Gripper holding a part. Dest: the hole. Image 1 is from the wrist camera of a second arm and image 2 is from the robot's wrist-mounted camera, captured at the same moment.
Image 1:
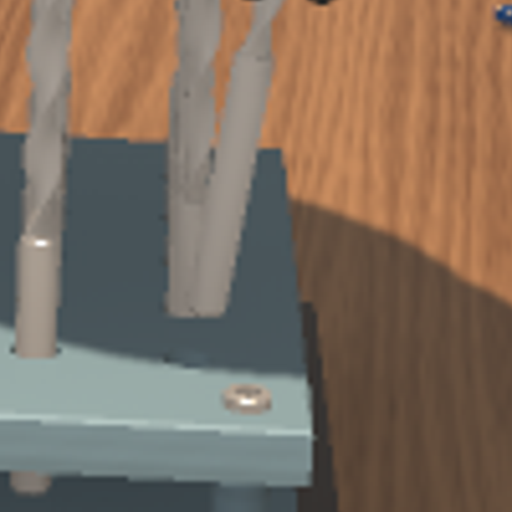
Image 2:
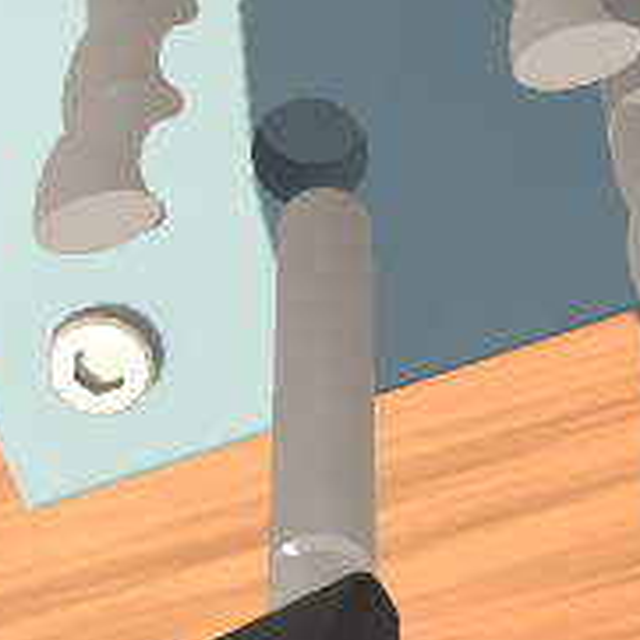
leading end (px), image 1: (204, 311)
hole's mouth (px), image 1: (187, 359)
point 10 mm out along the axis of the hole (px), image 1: (193, 249)
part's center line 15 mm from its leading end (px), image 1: (237, 147)
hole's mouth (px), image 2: (309, 153)
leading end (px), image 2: (324, 224)
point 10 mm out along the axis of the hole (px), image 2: (304, 252)
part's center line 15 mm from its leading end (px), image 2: (323, 441)
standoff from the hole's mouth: 4.4 mm
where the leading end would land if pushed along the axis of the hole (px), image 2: (326, 182)
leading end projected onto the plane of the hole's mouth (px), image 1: (201, 359)
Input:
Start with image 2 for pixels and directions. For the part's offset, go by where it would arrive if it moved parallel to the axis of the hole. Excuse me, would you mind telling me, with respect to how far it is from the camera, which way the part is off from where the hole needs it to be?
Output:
Too far from the camera
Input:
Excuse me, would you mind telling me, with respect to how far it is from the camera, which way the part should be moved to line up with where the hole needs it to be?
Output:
Nearer the camera
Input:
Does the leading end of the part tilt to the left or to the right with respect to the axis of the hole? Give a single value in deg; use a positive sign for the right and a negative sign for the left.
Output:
-1
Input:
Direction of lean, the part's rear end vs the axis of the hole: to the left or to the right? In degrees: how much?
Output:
right, 1°
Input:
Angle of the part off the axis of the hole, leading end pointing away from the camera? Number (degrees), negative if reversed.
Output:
-7
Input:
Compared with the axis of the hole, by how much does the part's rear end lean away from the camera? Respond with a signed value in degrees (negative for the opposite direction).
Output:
7
